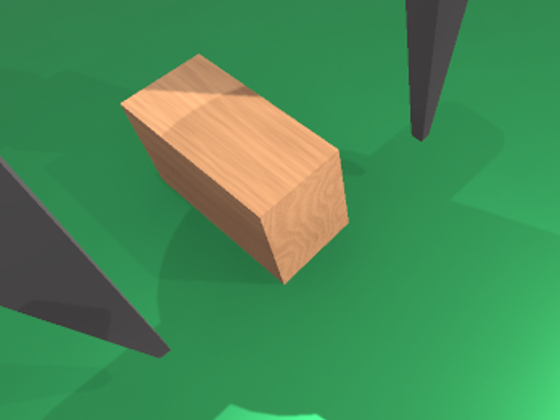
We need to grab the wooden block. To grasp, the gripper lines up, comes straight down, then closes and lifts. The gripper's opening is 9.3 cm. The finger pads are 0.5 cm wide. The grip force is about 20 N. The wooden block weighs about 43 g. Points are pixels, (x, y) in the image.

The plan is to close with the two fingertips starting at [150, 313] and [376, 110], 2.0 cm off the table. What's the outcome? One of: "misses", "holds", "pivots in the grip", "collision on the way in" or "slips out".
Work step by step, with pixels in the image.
Way in: clear.
The fingers overlap it by 1.9 cm from their tips.
Width at the pads: 2.9 cm
Once gripped, the pads press on it head-on.
Weight: about 43 g
Center of mass: [240, 166], 1.9 cm horizontally from the middle of where it's gripped
The pads can hold that.
Answer: holds
